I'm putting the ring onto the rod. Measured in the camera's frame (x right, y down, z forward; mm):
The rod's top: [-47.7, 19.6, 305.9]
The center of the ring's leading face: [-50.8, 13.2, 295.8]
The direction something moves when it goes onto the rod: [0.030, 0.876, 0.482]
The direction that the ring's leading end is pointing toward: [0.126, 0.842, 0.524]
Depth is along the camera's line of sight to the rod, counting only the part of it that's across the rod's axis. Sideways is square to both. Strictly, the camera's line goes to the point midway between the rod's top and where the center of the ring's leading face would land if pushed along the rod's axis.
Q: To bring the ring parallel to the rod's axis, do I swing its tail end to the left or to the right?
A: Right
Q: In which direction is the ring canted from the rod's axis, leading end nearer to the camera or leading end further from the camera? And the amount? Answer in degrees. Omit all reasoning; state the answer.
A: Further, 1.8°
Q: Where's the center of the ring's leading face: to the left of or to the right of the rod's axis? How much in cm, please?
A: Left, 0.40 cm
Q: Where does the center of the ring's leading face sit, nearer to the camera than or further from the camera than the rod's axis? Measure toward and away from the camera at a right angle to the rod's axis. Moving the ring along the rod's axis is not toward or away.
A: Nearer
